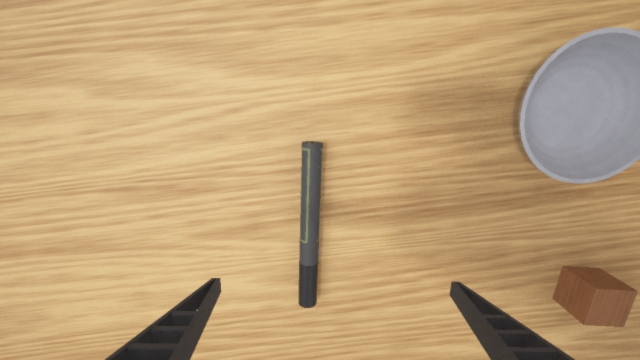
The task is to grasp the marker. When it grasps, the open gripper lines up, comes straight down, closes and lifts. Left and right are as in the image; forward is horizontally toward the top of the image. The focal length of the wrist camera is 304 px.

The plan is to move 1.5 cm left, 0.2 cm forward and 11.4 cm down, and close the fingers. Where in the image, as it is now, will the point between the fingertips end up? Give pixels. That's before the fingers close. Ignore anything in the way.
(306, 194)

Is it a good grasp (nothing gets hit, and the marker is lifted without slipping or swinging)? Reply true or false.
false

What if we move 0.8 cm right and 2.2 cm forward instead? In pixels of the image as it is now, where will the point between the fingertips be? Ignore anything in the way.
(359, 236)

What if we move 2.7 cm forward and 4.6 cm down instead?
(331, 187)
